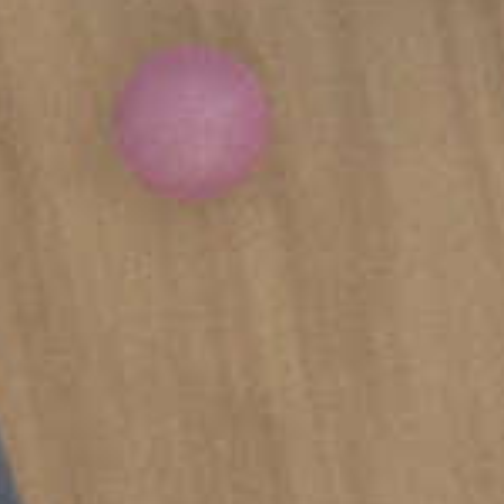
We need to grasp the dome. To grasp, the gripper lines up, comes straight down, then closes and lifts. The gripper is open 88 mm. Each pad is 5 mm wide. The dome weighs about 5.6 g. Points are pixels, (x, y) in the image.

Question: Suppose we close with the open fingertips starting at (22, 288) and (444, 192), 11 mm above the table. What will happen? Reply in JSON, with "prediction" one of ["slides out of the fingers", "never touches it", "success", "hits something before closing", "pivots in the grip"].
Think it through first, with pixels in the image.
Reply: Way in: clear.
Between the pads: nothing. They close 12 mm to the side of it.
Answer: {"prediction": "never touches it"}
